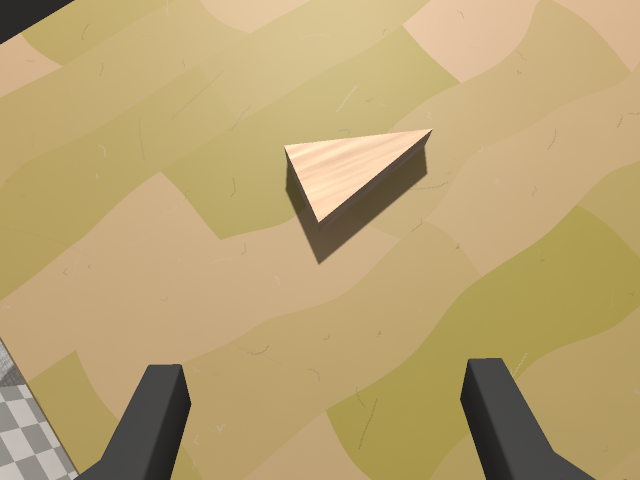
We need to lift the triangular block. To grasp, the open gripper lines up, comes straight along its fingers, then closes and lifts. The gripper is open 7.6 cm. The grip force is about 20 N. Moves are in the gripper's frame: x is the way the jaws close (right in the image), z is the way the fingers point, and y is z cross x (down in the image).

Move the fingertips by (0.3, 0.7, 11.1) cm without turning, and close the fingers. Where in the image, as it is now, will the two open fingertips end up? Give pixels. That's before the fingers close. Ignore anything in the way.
(250, 215) and (406, 212)

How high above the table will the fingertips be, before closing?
1.6 cm

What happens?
It slips out of the fingers as they lift.

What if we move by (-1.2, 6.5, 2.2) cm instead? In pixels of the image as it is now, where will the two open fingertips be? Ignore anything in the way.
(198, 457) and (394, 453)

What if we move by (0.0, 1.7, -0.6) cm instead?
(191, 443) and (461, 438)

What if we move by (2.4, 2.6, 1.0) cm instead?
(282, 416) and (519, 412)

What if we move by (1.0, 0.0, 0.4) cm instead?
(226, 372) and (495, 367)

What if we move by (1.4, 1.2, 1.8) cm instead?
(251, 365) and (488, 360)

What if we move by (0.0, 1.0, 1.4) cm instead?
(203, 372) and (446, 368)
